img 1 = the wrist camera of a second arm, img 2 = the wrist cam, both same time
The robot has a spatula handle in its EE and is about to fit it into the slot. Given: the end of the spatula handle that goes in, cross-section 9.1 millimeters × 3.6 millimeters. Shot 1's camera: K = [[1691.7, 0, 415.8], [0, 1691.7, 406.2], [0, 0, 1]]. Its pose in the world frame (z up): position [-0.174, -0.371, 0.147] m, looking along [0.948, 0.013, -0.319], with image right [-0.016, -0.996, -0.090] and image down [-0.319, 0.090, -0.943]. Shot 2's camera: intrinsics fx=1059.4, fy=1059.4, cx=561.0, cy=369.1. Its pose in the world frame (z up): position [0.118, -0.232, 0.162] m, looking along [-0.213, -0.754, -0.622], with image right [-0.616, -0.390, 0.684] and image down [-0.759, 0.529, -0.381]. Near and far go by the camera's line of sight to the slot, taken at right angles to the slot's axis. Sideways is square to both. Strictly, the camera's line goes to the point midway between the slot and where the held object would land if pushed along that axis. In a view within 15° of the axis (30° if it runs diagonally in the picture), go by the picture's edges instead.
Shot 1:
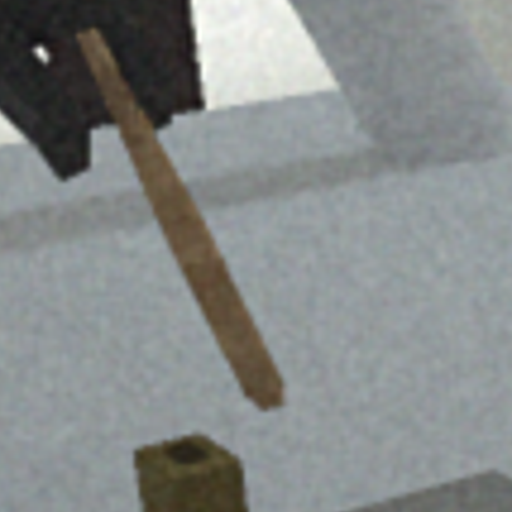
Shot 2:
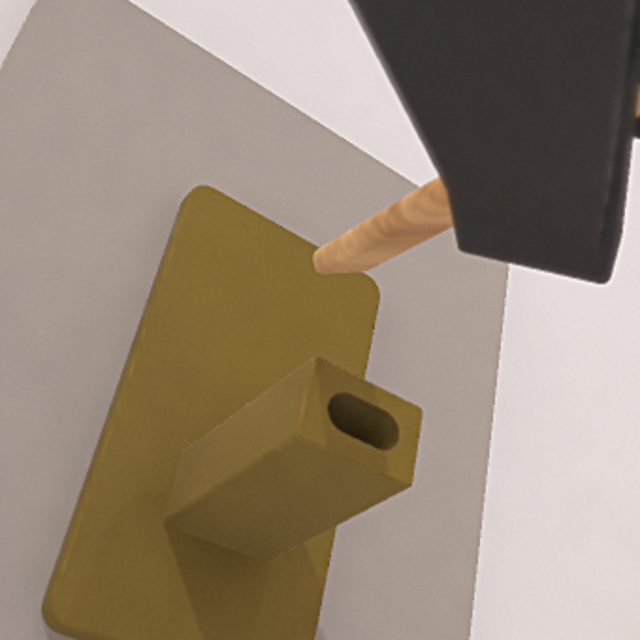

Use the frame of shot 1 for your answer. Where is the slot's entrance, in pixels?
(186, 453)

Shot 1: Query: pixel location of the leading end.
(272, 406)

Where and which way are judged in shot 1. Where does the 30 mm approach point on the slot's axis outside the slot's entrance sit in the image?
(161, 284)

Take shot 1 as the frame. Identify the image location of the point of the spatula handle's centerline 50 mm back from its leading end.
(149, 159)

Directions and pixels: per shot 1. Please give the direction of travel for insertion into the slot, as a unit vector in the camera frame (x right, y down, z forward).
[0.09, 0.94, 0.32]

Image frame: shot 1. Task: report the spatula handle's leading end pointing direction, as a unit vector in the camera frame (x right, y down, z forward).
[0.39, 0.84, 0.37]

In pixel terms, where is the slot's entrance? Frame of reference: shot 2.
(364, 421)

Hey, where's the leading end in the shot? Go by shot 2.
(332, 265)

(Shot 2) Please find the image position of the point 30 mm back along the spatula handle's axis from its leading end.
(433, 209)

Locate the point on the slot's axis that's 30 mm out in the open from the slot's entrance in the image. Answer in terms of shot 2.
(507, 333)

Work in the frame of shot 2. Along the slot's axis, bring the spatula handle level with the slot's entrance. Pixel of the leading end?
(329, 268)

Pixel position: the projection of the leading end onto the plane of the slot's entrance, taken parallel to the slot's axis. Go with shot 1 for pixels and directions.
(273, 411)

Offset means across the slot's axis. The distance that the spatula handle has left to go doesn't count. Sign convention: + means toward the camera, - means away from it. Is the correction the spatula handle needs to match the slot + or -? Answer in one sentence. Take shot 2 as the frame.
The correction is +.

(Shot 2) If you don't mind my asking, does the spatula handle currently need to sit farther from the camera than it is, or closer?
closer

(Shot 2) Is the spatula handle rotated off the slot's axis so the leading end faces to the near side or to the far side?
Far side

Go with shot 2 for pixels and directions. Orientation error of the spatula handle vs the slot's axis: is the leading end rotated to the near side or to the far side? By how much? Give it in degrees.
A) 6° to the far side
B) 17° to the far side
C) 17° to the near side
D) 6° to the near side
B

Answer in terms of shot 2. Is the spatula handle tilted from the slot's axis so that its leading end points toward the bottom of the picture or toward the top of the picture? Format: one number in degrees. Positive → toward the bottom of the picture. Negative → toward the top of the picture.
-6

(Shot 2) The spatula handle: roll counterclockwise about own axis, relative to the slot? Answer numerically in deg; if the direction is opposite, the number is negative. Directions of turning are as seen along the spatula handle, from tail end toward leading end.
+29

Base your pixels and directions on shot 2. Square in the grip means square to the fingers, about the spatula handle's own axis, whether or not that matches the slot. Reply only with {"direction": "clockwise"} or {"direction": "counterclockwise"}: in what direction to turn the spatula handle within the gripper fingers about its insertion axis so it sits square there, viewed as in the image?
{"direction": "clockwise"}

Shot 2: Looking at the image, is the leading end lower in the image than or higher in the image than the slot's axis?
Higher

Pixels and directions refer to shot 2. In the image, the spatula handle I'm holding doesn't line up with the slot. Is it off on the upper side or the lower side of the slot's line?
upper
